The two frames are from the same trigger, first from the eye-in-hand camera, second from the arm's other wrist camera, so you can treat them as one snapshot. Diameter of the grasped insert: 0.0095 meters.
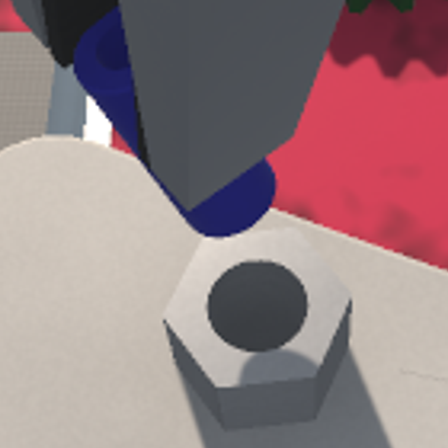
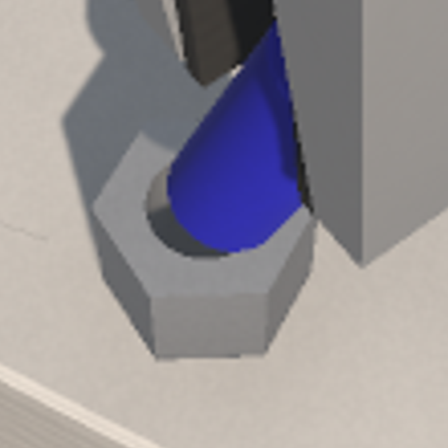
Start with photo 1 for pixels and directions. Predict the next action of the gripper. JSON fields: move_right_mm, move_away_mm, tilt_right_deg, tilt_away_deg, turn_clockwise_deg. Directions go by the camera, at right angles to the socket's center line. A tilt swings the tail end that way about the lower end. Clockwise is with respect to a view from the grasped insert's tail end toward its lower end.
{"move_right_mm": 1.6, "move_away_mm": -5.9, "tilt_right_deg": 17, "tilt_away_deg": -6, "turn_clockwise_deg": 0}

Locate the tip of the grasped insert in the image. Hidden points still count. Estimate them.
[228, 193]

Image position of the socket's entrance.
[257, 305]

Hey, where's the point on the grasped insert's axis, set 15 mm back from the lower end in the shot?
[165, 103]

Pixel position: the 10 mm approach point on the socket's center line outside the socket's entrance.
[253, 263]

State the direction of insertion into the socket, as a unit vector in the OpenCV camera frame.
[0.11, 0.59, 0.80]

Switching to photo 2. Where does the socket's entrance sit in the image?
[205, 204]

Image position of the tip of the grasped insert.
[227, 192]

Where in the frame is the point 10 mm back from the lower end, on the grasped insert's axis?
[270, 141]

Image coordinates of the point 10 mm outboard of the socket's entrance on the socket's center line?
[204, 146]

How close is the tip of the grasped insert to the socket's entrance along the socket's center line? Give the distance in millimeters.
13.4 mm

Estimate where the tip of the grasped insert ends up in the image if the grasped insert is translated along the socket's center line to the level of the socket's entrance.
[226, 267]

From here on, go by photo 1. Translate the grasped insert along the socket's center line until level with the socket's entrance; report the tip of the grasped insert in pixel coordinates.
[236, 255]
